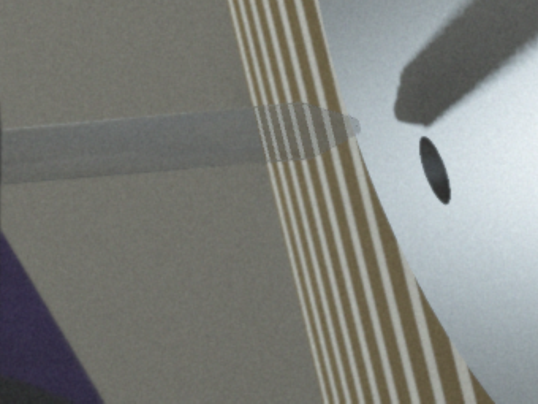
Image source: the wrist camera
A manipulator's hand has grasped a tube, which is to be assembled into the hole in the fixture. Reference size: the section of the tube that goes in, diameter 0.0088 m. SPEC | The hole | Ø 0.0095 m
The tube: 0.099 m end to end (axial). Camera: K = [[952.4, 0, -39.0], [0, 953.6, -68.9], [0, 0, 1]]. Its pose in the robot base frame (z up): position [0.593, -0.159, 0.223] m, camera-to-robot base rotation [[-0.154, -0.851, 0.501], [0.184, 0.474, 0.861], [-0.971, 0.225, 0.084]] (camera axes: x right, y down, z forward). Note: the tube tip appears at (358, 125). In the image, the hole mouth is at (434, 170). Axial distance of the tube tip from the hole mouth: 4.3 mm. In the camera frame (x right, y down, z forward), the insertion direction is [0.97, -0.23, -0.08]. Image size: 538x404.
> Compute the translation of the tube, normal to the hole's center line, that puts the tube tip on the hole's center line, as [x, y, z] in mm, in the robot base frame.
[-11.2, -12.4, 0.0]
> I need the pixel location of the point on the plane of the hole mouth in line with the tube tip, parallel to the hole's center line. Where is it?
(386, 120)
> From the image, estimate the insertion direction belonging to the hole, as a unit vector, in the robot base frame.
[0.00, 0.00, -1.00]
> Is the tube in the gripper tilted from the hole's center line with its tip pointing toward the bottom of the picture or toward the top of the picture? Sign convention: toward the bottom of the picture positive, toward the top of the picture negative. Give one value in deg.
7
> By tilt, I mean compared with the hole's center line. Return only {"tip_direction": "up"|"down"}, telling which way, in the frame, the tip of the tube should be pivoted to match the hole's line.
{"tip_direction": "up"}
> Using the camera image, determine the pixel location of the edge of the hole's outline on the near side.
(446, 168)
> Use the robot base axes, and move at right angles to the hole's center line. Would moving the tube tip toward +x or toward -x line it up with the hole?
-x
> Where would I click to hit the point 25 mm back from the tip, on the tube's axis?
(195, 139)
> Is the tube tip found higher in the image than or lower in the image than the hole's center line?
Higher
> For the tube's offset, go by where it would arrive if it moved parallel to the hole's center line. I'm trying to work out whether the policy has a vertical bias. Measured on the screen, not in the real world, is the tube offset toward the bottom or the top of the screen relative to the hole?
Top
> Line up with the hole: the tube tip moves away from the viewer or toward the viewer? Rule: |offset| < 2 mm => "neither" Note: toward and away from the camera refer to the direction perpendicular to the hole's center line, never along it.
Toward
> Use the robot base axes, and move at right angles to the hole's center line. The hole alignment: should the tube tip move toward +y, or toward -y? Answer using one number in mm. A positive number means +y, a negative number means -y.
-12.4
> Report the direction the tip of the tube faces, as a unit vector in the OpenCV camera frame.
[0.99, -0.11, -0.11]
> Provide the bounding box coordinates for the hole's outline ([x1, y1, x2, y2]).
[418, 135, 451, 204]
